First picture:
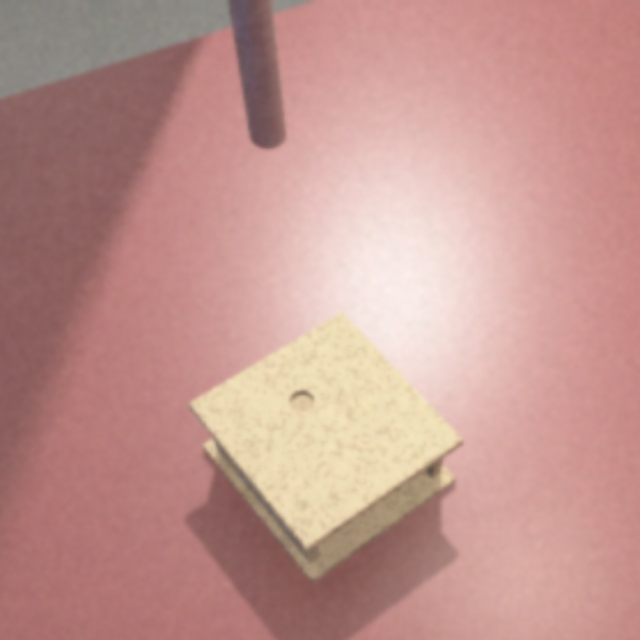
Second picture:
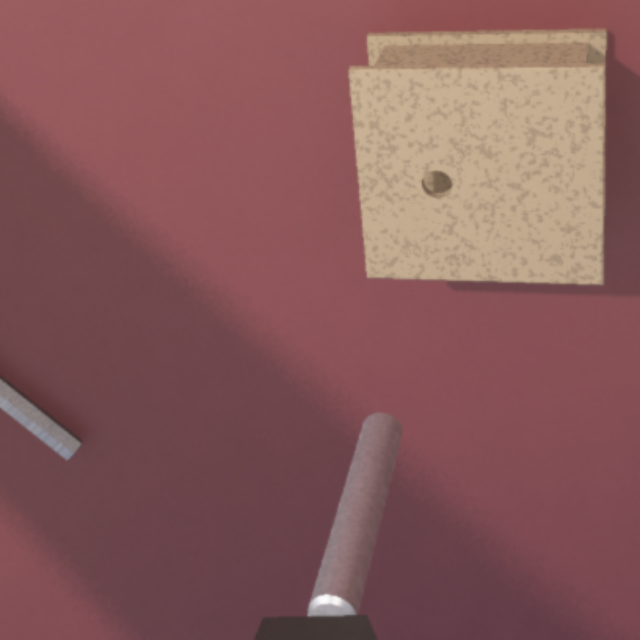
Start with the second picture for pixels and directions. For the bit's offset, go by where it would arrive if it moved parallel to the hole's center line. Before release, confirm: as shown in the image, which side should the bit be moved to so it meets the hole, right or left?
Left
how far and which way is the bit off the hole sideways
2.4 mm right
